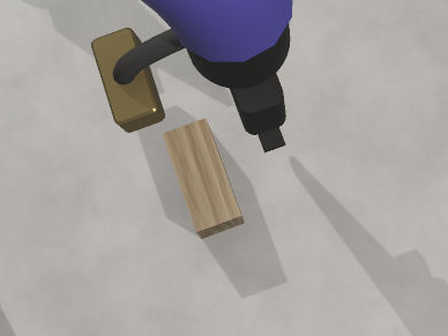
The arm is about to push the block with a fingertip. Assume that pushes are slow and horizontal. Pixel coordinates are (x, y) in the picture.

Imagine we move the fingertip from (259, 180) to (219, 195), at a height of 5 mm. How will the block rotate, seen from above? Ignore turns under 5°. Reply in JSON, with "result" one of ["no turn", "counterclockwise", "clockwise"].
{"result": "clockwise"}
